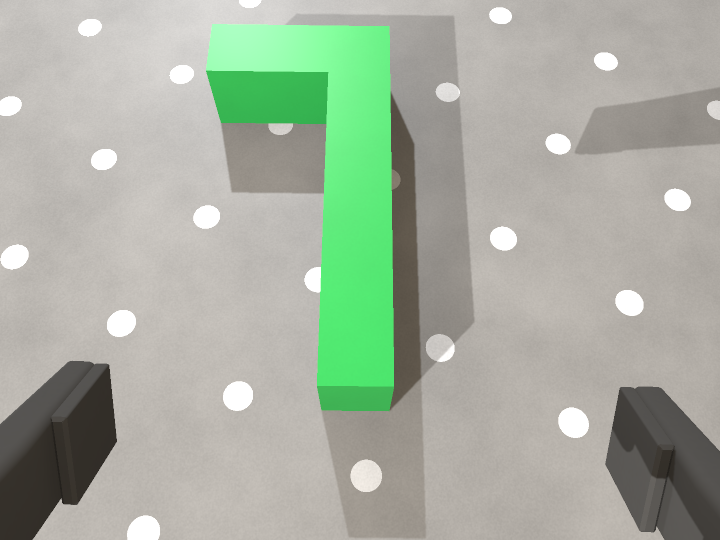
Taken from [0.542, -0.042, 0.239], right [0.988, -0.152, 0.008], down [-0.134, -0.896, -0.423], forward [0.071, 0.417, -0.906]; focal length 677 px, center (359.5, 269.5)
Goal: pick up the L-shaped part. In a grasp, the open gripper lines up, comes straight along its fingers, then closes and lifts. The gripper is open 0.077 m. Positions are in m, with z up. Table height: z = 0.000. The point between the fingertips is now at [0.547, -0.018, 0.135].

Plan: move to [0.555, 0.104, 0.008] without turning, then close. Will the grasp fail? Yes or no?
No
